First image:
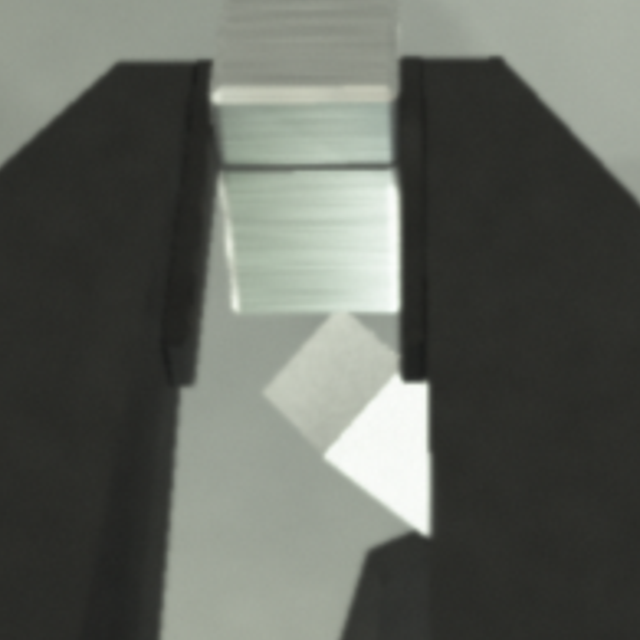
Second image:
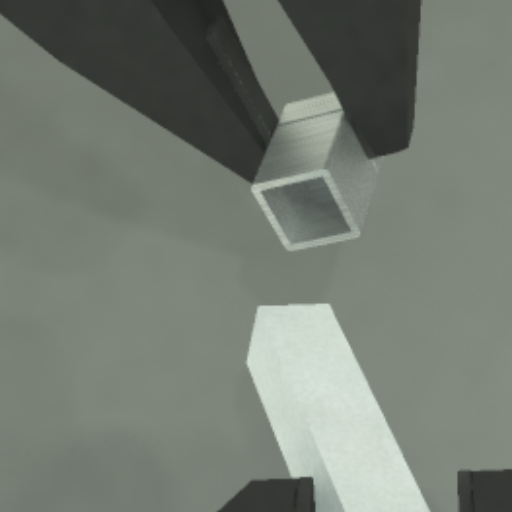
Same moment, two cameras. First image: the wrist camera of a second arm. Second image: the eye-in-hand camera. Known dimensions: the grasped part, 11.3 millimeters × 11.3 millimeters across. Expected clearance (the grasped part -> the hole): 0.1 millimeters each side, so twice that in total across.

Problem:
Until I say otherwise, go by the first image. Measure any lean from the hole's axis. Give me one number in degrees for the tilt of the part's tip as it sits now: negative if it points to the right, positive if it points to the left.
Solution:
+28.9°
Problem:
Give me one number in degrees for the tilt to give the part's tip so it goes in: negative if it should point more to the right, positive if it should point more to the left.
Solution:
-28.9°
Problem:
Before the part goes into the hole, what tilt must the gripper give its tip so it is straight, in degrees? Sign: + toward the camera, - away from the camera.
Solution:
-8.8°
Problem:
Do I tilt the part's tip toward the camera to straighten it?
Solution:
No.
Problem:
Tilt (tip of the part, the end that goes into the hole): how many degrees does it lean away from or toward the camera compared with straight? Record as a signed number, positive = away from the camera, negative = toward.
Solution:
-8.8°
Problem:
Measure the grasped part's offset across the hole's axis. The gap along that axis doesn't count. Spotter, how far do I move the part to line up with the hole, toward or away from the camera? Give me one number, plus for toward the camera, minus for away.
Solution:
+5.5 mm
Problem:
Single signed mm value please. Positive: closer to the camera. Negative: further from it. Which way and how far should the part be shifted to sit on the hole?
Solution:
5.5
